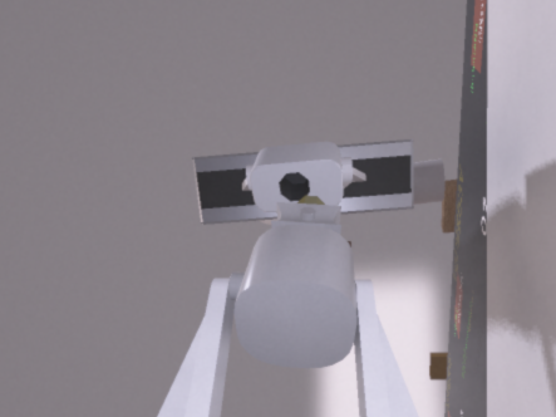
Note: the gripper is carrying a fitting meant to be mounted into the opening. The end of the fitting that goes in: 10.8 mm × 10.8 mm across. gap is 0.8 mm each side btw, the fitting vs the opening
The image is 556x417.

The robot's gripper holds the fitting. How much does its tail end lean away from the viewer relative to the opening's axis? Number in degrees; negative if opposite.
0.5

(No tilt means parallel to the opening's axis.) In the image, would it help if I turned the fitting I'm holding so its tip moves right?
No

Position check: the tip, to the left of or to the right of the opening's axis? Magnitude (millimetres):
7.5 mm right

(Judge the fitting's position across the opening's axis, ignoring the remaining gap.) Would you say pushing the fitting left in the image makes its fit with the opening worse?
No

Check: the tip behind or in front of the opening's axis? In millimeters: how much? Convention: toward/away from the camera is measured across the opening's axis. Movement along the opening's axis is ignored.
1.7 mm behind

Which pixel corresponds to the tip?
(311, 207)

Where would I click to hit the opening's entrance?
(294, 187)

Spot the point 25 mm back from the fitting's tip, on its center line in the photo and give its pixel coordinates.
(306, 244)

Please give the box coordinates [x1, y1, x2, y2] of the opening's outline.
[279, 172, 309, 201]

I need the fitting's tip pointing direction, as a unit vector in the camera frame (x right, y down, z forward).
[0.08, -0.65, 0.76]

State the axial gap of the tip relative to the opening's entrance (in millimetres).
13.1

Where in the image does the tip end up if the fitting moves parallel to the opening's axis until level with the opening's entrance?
(312, 192)

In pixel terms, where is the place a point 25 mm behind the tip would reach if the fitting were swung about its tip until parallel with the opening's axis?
(308, 243)

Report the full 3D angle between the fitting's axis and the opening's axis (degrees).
2.0
